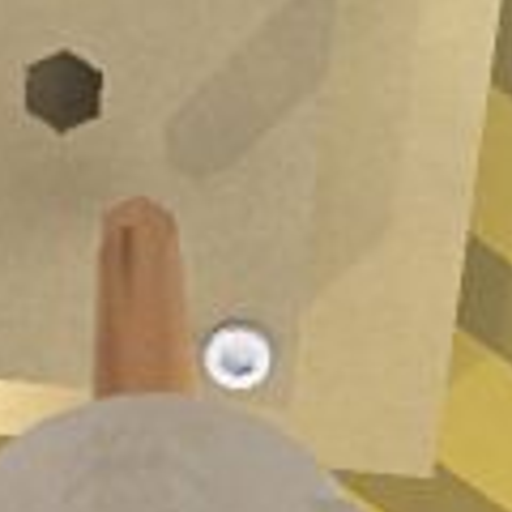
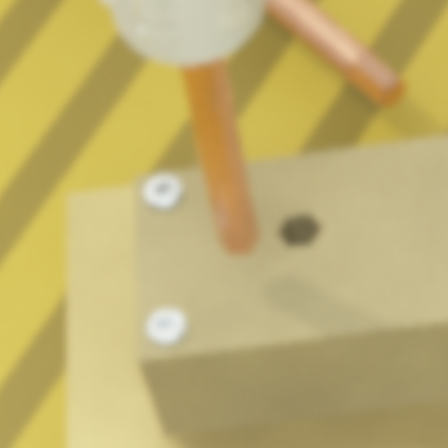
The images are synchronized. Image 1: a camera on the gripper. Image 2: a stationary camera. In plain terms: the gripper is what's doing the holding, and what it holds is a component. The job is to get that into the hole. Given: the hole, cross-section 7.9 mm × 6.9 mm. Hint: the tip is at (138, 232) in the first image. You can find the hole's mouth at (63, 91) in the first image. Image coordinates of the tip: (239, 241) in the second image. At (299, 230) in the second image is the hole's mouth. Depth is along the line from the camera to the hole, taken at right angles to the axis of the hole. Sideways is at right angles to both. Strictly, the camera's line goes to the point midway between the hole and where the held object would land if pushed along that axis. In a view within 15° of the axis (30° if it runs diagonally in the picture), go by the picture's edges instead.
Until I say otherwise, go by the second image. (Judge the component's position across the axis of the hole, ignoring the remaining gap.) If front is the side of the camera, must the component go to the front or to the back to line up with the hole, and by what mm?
To the back, 6.8 mm.
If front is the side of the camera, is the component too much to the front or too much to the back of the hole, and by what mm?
Too much to the front, 6.8 mm.
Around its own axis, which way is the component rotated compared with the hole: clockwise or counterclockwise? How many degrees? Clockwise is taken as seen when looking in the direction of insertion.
Counterclockwise, 2 degrees
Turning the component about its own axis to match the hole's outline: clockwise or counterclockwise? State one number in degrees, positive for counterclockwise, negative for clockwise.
-2
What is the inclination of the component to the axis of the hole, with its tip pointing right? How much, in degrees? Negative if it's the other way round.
-2
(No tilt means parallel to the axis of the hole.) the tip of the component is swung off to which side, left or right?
left
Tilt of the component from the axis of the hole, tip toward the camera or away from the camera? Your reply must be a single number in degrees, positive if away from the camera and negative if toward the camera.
6
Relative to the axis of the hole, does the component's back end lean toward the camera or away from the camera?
Toward
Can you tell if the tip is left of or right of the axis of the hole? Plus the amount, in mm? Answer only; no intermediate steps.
Left, 10.6 mm
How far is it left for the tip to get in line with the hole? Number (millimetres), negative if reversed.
-10.6
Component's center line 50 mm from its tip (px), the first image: (147, 456)
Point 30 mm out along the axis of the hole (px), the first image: (12, 191)
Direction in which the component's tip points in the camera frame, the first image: [-0.05, -0.31, 0.95]
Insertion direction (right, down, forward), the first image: [0.05, -0.36, 0.93]
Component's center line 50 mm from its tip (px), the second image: (204, 74)
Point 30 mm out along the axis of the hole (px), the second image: (272, 122)
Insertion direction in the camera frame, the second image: [0.10, 0.56, 0.82]
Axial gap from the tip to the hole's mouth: 10.0 mm
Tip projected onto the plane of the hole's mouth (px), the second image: (249, 275)
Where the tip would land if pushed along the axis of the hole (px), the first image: (148, 197)
